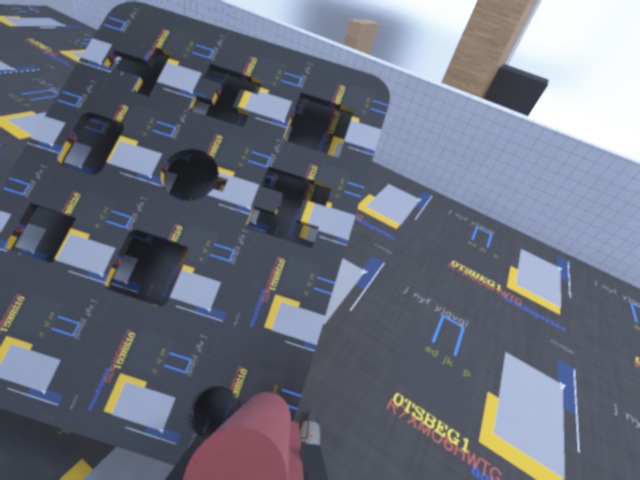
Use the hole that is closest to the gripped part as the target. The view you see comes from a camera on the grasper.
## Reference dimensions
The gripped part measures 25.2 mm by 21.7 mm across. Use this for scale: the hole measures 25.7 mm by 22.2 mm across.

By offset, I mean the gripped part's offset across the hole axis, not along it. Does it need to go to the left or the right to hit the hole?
left
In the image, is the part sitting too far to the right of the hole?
Yes
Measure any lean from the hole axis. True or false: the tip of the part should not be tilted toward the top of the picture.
False
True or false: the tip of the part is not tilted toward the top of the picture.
True
